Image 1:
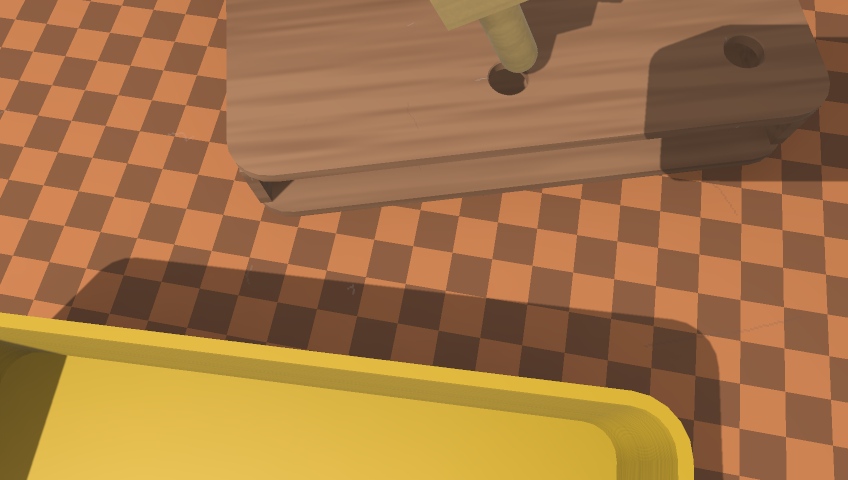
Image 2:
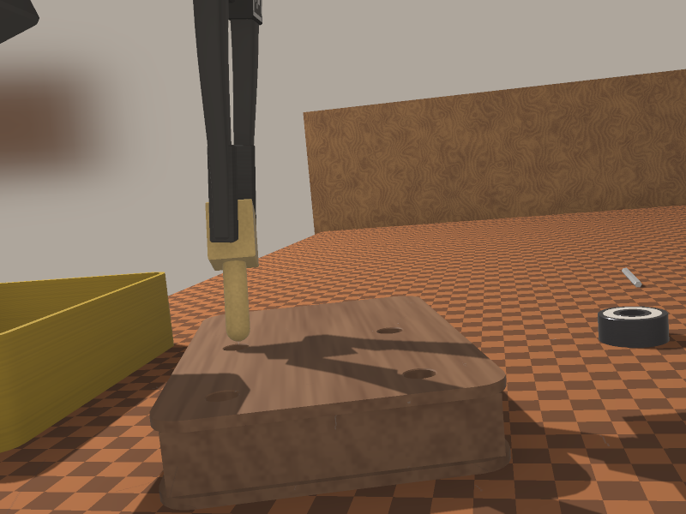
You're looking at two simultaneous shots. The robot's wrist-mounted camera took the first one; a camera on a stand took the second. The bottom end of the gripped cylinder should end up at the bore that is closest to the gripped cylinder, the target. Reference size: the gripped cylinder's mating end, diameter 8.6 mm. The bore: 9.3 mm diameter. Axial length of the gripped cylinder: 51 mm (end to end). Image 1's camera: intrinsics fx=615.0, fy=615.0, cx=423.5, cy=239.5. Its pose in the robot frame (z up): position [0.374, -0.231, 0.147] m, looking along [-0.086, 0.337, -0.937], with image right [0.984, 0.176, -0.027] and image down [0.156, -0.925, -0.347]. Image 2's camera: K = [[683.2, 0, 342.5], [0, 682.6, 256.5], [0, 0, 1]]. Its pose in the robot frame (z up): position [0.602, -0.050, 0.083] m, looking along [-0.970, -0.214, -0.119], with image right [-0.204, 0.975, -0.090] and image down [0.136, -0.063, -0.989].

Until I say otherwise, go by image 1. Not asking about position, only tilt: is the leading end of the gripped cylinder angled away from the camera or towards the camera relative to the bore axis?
Away
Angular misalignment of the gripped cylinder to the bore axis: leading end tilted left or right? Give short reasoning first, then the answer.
Leading end at (523, 63)
20 mm back along its center line: (497, 9)
If it were straight, that would be at (535, 2)
The difference has a component of 35.6 px left
At about 4.95 px/mm, that's 35.6 / 4.95 = 7.2 mm
Its upper end leans asin(7.2 / 20) = 21° that way, so its leading end points right
So: Right
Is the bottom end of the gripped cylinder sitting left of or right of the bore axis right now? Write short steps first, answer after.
Leading end at (523, 63), bore at (508, 77)
Gap along the axis ≈ 2.9 mm
Pushed straight in, it lands at (521, 70)
Its miss has a component of 11.5 px right
Scale that way ≈ 4.26 px/mm
Offset = 11.5 / 4.26 = 2.7 mm
So: Right
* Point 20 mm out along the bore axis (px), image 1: (518, 19)
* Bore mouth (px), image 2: (236, 347)
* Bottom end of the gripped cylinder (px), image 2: (238, 341)
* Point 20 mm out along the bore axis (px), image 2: (230, 292)
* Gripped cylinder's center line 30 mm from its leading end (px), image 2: (234, 260)
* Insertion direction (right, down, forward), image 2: [0.09, 0.99, 0.12]
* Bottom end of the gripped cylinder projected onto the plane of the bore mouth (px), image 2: (239, 348)
